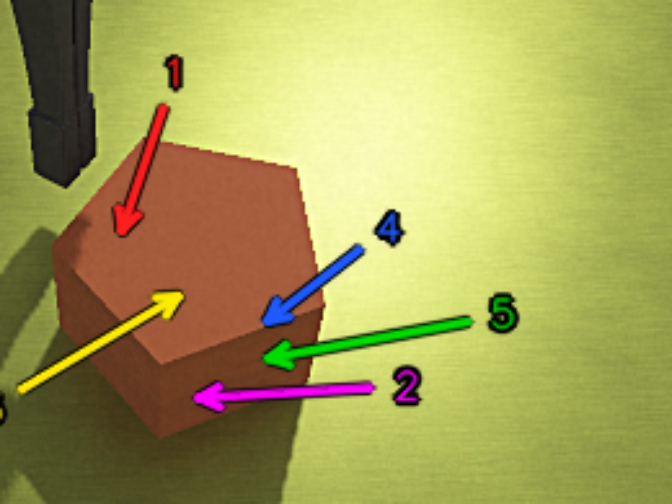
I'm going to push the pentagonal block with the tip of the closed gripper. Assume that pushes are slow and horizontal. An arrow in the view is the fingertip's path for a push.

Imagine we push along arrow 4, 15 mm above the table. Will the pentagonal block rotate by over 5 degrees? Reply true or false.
true
